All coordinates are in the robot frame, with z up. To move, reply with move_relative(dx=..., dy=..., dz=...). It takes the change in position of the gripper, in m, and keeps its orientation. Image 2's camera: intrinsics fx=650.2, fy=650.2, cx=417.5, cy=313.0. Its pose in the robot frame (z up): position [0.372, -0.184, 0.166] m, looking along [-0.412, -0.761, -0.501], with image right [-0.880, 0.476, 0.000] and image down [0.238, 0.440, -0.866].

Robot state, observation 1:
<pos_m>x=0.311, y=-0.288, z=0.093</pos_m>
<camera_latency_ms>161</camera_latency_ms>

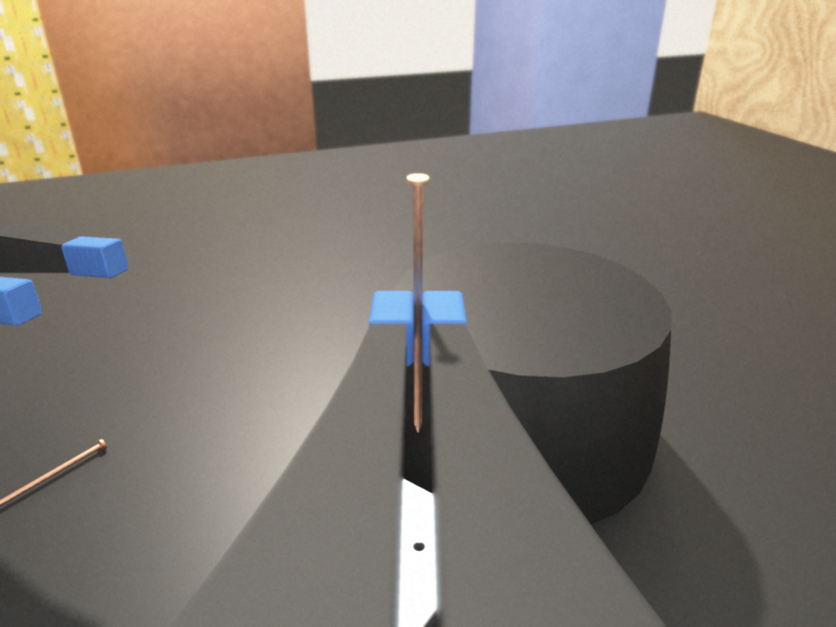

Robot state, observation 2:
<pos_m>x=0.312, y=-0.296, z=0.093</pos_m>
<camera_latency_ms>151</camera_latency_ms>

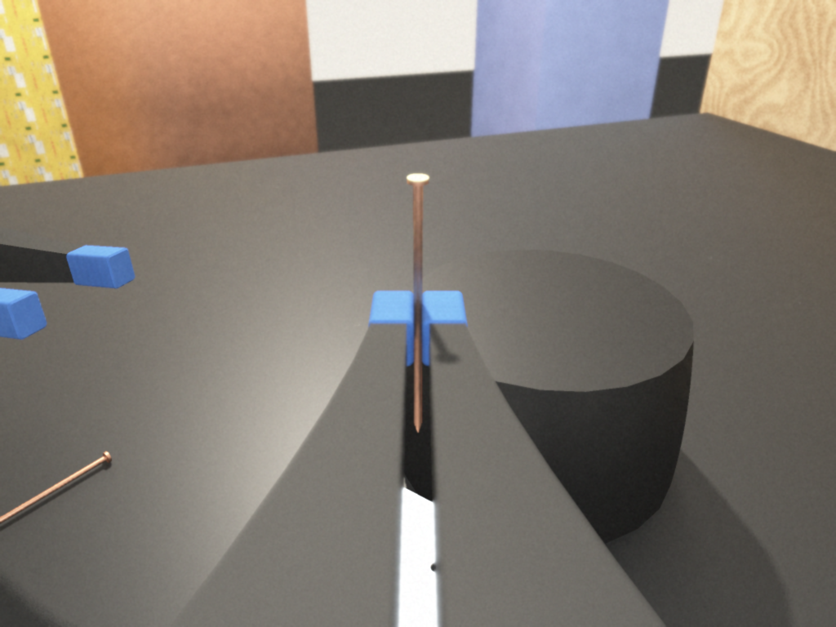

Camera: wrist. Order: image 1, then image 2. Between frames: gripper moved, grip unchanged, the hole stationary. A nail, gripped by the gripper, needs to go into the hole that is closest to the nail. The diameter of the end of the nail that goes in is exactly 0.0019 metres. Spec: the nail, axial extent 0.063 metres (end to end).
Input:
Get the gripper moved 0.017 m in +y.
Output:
move_relative(dx=0.000, dy=0.017, dz=0.000)
